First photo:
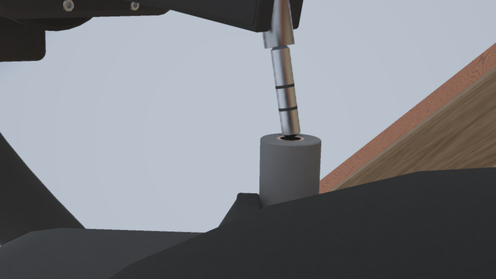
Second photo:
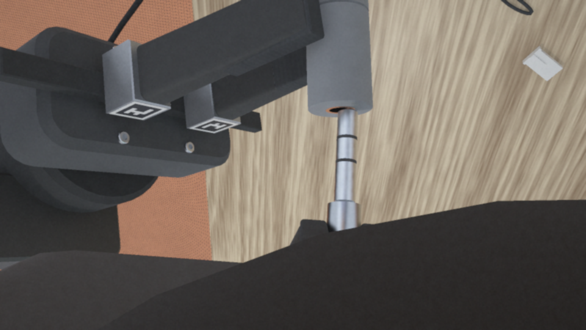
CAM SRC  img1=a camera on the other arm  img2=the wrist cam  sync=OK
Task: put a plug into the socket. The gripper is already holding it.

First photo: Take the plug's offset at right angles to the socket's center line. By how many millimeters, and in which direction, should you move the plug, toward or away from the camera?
2.5 mm toward the camera
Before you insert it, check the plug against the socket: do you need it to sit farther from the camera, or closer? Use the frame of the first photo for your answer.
Closer
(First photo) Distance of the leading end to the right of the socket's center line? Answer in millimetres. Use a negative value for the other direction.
0.3
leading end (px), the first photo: [291, 135]
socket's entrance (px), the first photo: [290, 138]
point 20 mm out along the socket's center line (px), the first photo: [292, 78]
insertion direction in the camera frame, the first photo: [-0.01, 0.98, 0.20]
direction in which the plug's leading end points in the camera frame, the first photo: [0.15, 0.97, 0.18]
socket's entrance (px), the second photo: [340, 109]
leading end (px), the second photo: [348, 110]
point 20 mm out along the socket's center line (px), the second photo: [342, 173]
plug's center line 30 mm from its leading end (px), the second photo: [344, 204]
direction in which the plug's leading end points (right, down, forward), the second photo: [0.06, -0.96, 0.27]
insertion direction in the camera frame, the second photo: [-0.02, -0.99, 0.14]
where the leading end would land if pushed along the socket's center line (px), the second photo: [347, 109]
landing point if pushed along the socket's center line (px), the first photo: [291, 137]
